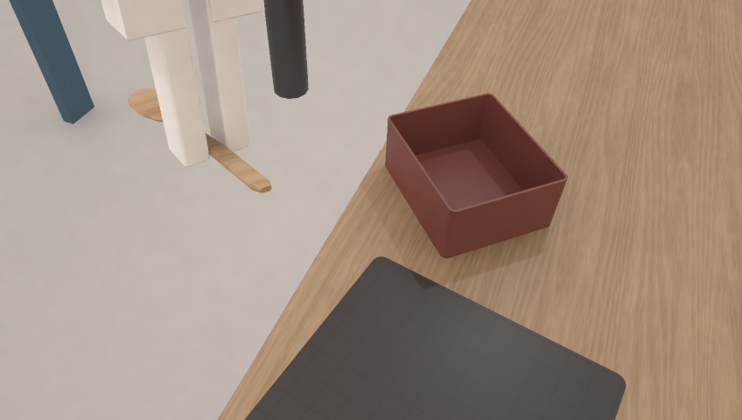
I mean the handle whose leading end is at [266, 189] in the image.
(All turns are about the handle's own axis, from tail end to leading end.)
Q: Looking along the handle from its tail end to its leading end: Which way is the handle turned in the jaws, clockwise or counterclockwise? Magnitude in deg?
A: 10 degrees counterclockwise
